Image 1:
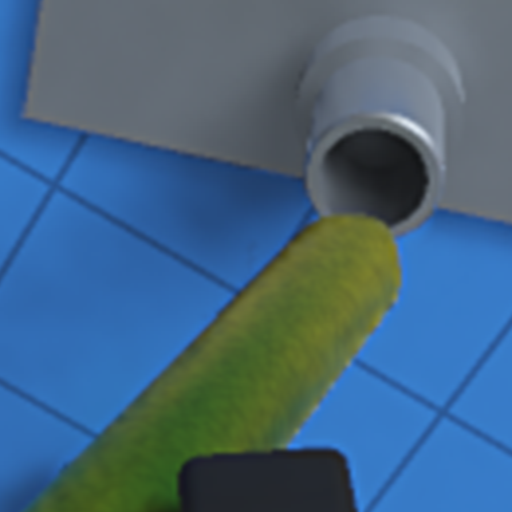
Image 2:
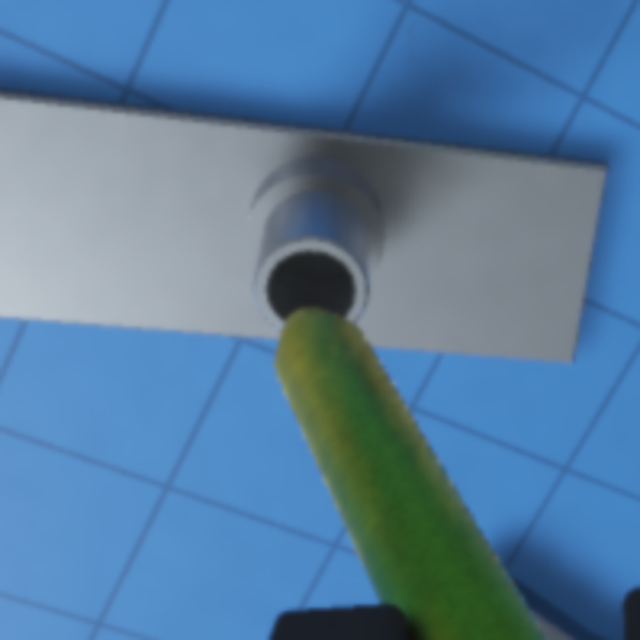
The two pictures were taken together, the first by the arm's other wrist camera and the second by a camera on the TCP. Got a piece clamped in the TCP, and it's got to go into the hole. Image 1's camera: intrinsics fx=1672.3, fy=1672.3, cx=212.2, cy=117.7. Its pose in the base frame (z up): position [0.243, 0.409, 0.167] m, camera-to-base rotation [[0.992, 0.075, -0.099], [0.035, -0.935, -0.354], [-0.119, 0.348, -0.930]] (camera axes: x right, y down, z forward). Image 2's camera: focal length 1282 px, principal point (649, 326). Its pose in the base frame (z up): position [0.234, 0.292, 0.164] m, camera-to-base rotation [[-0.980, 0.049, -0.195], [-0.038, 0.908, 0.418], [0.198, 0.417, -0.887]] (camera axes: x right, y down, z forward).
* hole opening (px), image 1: (373, 179)
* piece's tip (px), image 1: (364, 247)
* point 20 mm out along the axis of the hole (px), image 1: (365, 275)
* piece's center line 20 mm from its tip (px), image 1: (285, 339)
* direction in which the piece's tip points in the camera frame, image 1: [0.37, -0.26, 0.89]
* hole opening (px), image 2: (311, 290)
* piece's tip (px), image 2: (308, 332)
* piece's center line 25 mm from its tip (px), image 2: (374, 458)
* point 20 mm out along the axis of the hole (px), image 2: (304, 370)
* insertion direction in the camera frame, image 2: [-0.20, -0.42, 0.89]
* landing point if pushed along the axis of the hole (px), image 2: (313, 283)
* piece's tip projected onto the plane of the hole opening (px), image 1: (369, 187)

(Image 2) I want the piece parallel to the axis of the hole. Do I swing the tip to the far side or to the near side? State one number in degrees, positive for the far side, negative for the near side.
1

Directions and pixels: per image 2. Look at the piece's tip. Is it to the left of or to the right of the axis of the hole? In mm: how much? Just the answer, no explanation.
0.1 mm right

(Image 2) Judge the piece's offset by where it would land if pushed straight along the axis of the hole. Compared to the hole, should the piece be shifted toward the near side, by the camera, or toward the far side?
Toward the far side, 0.9 mm.
